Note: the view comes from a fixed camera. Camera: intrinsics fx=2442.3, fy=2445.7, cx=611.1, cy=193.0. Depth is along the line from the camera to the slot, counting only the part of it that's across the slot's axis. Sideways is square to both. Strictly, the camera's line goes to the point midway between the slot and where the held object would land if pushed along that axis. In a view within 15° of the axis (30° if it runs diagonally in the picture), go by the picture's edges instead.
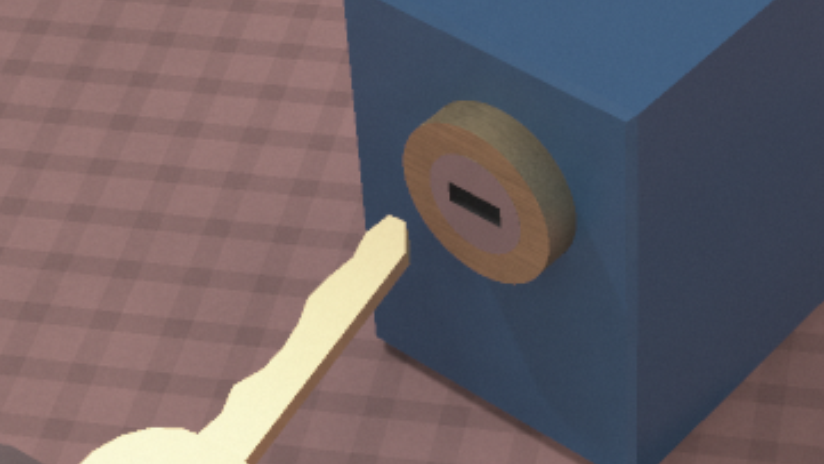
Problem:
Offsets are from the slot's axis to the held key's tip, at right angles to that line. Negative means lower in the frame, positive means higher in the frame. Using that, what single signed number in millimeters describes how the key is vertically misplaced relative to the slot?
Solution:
+3.4 mm

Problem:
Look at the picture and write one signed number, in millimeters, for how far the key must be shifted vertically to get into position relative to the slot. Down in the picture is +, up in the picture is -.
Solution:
+3.4 mm

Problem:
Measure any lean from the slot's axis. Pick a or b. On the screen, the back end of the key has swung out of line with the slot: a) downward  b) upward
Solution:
a

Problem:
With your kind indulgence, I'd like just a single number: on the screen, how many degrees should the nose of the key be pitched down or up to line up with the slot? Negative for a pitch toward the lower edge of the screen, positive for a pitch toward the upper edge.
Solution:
-12.2°

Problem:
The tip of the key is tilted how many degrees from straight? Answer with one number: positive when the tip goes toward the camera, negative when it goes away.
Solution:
+10.2°

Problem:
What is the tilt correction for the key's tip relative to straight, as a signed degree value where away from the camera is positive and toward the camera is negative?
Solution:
+10.2°

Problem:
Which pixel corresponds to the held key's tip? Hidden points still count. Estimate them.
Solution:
(399,224)

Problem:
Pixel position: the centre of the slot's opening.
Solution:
(474,204)

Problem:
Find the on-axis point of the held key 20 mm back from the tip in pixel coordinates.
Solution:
(283,372)

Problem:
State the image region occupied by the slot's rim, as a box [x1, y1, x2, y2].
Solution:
[448, 180, 501, 228]

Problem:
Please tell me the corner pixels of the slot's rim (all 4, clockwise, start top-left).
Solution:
(448,180), (500,208), (501,228), (449,200)

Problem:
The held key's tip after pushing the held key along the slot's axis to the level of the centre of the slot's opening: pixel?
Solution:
(455,178)
